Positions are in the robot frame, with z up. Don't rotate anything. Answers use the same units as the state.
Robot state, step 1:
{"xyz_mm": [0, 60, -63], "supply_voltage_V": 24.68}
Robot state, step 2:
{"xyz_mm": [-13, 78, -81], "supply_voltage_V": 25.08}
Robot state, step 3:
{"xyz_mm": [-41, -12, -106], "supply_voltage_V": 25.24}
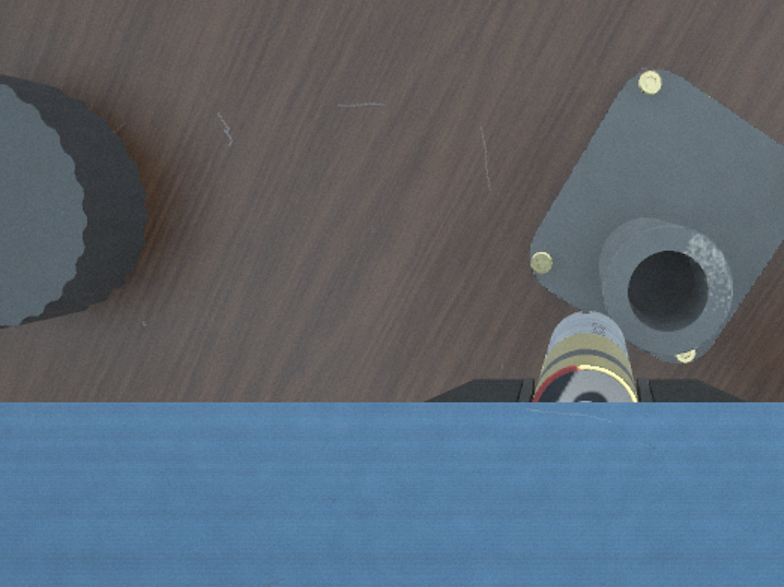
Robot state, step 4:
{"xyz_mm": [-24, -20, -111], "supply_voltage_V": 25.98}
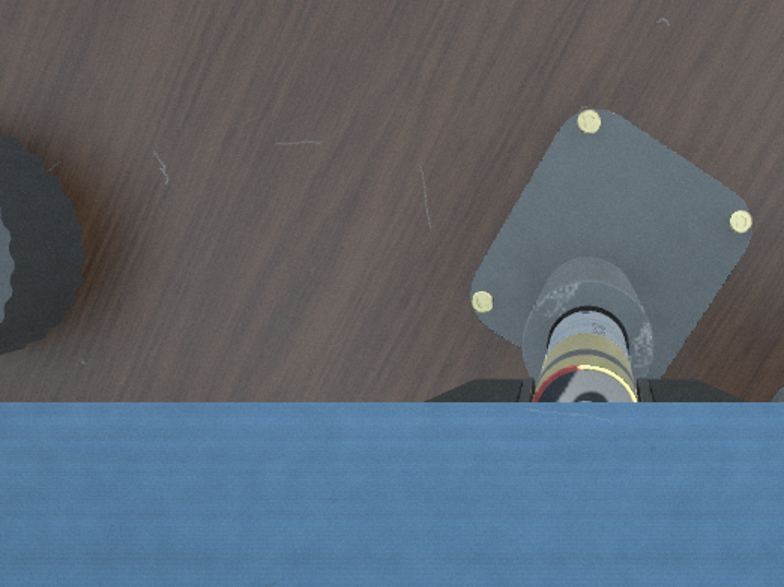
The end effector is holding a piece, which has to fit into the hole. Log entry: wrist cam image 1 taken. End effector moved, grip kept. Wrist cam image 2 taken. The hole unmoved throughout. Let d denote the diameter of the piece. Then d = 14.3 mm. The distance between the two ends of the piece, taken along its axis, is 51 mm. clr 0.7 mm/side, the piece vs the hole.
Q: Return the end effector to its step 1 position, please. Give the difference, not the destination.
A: [24, 80, 48]
